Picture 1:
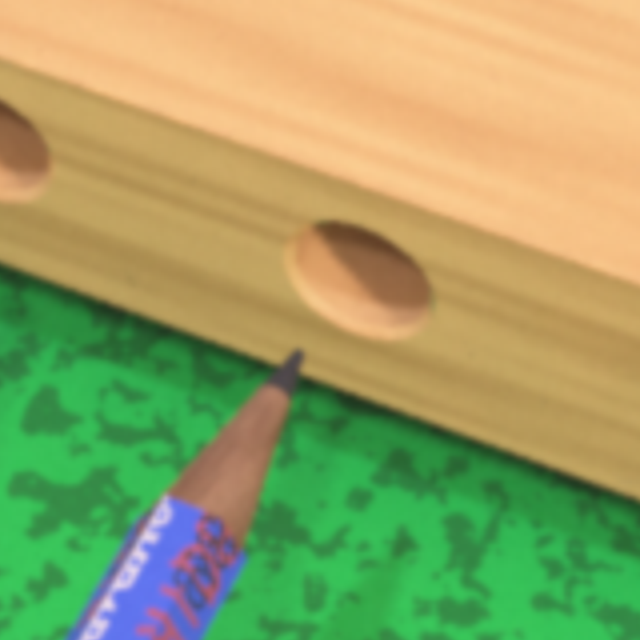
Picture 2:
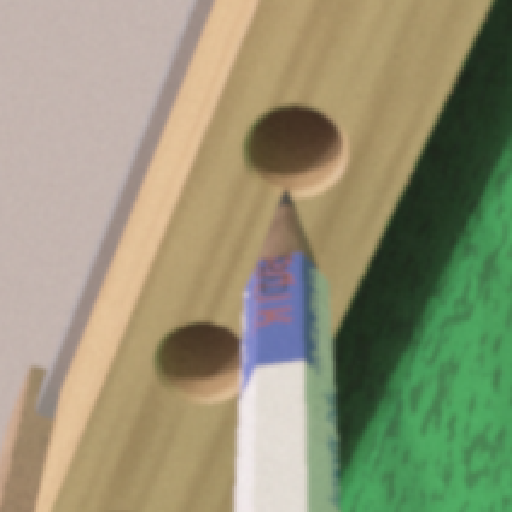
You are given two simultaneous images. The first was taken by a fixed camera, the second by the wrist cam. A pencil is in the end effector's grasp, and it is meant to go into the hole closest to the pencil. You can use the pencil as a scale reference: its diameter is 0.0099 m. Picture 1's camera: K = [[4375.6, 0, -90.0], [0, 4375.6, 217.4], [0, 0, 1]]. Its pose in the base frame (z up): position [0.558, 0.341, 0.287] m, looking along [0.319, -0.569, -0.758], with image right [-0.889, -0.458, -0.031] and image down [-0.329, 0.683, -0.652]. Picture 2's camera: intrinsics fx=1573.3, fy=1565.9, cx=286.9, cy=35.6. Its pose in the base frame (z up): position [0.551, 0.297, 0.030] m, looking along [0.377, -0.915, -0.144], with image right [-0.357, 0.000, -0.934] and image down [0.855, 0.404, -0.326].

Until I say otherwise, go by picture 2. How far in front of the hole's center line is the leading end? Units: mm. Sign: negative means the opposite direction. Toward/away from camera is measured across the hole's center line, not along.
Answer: -0.6
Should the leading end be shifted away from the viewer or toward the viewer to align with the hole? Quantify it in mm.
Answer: Toward, 0.6 mm
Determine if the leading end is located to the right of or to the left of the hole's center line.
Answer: Left
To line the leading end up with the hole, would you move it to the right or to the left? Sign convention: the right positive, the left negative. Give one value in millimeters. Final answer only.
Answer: +1.3
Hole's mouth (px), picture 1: (359, 280)
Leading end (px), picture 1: (300, 352)
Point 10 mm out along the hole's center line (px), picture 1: (312, 360)
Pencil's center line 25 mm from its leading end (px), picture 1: (176, 565)
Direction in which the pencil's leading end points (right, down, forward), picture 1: [0.46, -0.68, 0.57]
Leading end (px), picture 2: (286, 193)
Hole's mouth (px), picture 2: (295, 151)
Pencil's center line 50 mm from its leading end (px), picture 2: (286, 441)
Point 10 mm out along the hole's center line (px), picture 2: (296, 187)
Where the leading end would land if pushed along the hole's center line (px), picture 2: (286, 155)
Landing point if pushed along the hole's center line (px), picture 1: (348, 269)
